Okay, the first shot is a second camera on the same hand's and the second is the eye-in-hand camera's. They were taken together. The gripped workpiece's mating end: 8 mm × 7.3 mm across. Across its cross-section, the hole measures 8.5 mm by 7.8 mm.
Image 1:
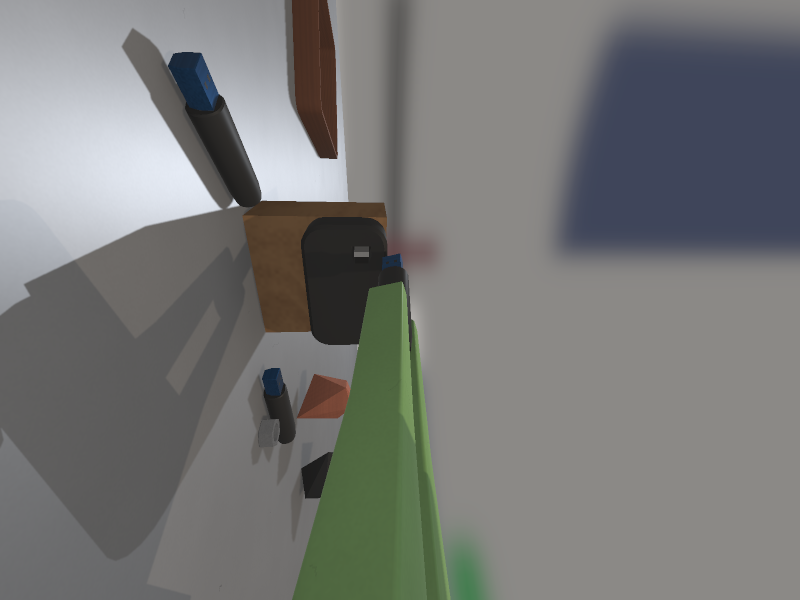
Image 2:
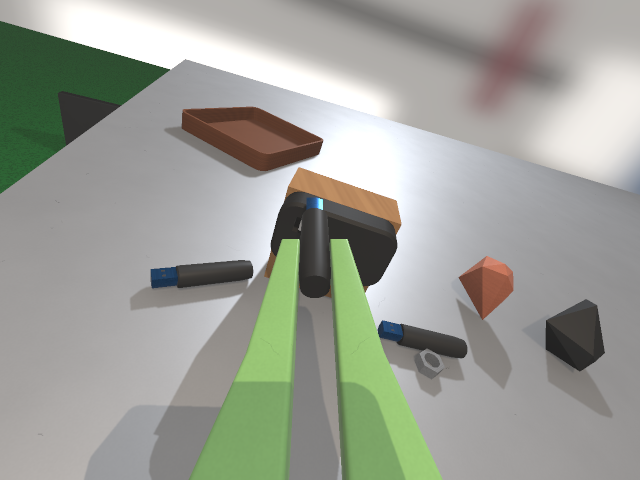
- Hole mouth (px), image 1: (361, 255)
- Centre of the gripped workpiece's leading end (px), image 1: (393, 261)
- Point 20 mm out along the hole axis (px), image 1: (360, 274)
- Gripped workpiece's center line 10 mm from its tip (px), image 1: (393, 274)
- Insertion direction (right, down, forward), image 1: [-0.08, -0.48, 0.87]
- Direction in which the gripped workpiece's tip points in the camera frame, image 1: [-0.02, -0.62, 0.79]
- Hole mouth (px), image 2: (301, 226)
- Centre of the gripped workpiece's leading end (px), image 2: (314, 204)
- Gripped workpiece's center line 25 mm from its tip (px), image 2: (314, 237)
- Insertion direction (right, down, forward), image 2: [0.12, -0.53, 0.84]
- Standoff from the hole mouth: 0.9 mm
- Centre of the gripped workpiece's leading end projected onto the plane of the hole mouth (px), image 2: (314, 203)
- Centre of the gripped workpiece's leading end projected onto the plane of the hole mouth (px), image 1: (393, 261)

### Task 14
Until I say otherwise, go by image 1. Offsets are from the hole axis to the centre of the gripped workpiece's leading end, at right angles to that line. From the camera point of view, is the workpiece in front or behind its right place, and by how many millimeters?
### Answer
Behind, 3.6 mm

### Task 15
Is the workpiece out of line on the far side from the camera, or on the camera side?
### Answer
On the far side from the camera, 3.6 mm.

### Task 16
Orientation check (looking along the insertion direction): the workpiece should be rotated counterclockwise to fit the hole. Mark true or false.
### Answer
False

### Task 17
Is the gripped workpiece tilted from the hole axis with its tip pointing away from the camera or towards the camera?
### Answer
Towards

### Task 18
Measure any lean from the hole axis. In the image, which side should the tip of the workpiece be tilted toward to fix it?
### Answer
Left
